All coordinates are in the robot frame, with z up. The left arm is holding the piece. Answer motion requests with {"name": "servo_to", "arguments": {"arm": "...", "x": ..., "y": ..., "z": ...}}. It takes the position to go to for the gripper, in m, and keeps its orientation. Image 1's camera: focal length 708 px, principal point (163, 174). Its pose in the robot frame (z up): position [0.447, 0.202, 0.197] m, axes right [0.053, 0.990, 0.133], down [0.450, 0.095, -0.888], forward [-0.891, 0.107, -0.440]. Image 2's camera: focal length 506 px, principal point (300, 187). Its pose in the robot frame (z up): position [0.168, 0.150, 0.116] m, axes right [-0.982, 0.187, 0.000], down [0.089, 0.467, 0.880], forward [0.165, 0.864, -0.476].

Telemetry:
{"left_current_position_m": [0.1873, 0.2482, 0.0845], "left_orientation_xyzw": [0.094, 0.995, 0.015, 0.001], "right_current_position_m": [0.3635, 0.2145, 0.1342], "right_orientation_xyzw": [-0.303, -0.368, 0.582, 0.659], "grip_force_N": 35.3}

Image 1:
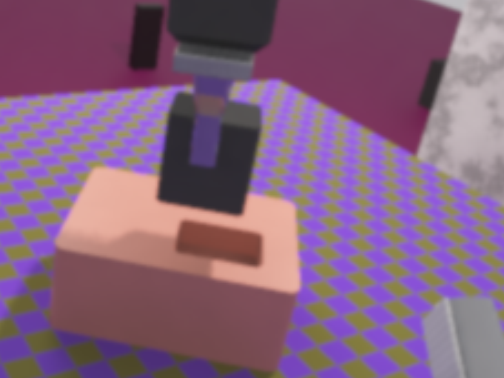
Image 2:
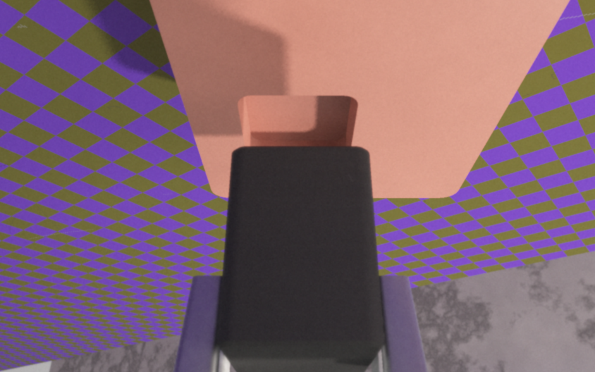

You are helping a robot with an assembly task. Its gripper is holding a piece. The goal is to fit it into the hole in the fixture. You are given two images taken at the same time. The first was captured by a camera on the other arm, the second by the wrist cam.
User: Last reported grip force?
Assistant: 35.3 N
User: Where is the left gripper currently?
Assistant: [0.1873, 0.2482, 0.0845]
